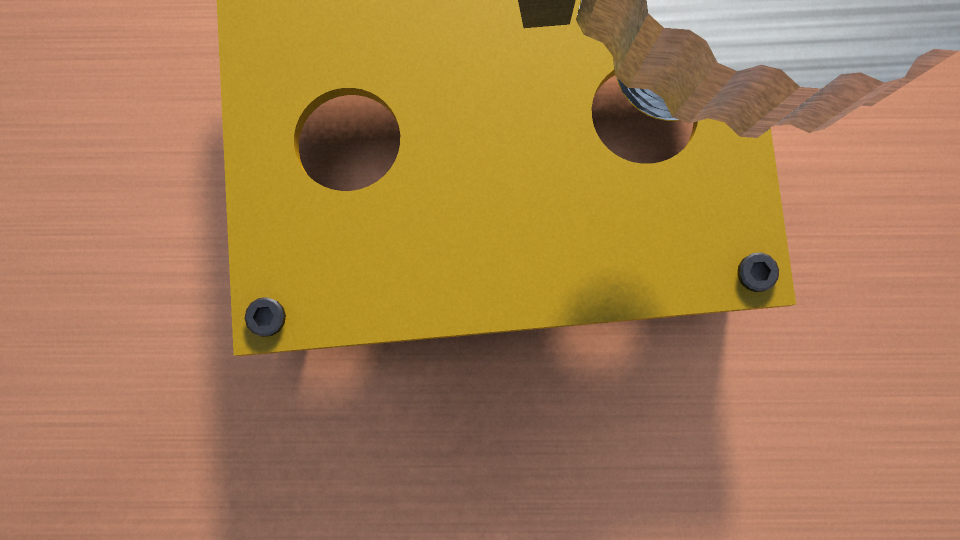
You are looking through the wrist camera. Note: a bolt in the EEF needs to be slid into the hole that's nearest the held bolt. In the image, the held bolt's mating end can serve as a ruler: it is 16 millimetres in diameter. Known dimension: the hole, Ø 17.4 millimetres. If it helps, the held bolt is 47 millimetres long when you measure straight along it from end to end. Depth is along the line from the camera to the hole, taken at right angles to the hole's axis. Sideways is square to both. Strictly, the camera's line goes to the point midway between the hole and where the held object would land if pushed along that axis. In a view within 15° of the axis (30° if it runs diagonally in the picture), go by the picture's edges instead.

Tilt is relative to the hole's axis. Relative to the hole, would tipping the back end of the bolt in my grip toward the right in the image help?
No
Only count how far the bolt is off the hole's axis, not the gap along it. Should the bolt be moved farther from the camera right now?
Yes
